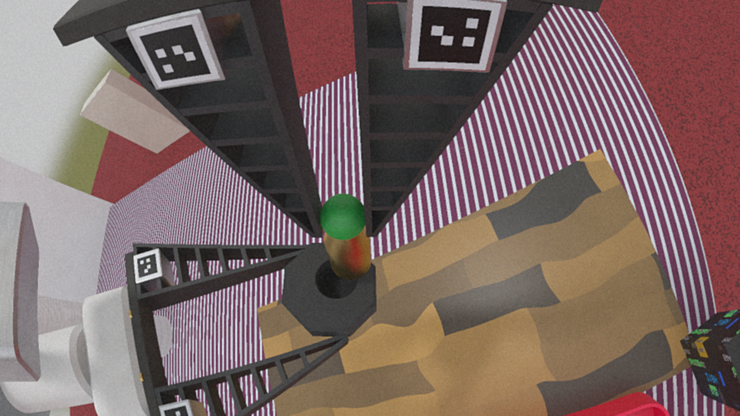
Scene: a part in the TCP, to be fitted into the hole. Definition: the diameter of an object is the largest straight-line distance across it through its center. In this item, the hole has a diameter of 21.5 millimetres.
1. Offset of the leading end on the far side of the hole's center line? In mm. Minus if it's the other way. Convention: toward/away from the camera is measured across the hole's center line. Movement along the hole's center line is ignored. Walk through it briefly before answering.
Leading end at [350, 261], hole at [336, 278]
Gap along the axis ≈ 2.9 mm
Pushed straight in, it lands at [351, 263]
Its miss has a component of 11.1 px to the far side
Scale that way ≈ 1.87 px/mm
Offset = 11.1 / 1.87 = 5.9 mm
Answer: 5.9

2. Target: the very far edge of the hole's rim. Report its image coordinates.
[332, 258]

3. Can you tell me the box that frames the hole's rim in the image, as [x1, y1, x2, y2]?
[315, 258, 358, 298]

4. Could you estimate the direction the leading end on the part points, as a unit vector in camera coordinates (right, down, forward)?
[0.02, 0.51, 0.86]

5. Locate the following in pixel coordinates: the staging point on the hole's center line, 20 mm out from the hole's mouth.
[331, 263]
